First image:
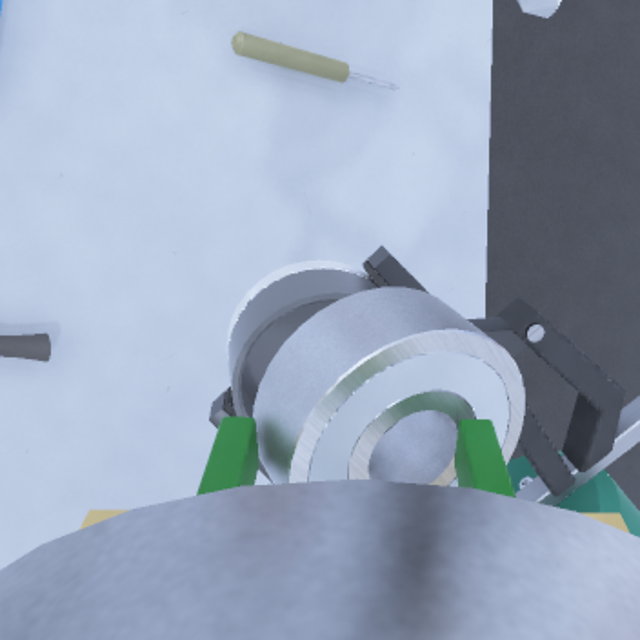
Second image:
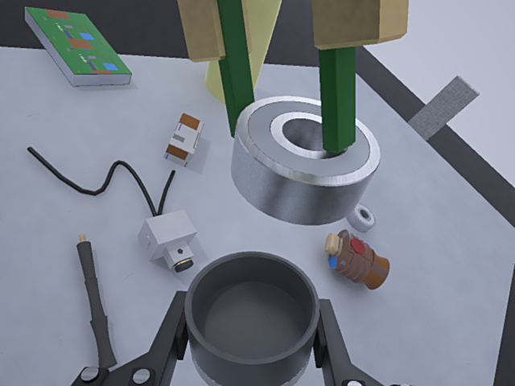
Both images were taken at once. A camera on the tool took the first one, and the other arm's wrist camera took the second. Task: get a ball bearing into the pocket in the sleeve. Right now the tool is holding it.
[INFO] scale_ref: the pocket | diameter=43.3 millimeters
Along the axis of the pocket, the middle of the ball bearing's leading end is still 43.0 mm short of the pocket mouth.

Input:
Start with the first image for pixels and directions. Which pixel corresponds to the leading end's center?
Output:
[370, 403]
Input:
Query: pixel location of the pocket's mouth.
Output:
[331, 387]
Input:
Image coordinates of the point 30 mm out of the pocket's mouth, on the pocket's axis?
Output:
[357, 455]
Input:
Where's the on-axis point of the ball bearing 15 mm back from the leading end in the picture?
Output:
[411, 451]
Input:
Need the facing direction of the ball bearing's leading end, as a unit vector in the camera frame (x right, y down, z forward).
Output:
[-0.44, -0.54, 0.71]
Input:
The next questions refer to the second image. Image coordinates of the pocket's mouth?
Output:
[252, 298]
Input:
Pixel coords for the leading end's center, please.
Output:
[296, 174]
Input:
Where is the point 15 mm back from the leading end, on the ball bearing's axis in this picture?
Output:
[308, 136]
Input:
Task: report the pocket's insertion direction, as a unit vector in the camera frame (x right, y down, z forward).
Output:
[-0.03, 0.83, 0.55]
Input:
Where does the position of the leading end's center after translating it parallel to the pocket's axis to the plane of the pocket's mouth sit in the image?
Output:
[285, 267]
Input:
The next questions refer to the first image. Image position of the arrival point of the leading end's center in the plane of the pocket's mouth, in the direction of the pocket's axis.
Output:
[327, 310]
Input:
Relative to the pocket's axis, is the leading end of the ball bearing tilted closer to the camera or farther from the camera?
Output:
closer
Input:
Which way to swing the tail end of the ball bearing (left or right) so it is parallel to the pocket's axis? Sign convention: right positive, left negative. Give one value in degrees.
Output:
-11
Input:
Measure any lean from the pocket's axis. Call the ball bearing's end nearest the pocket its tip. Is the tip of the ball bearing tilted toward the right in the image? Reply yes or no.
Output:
no
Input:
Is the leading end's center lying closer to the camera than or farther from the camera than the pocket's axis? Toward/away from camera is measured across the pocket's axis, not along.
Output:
closer
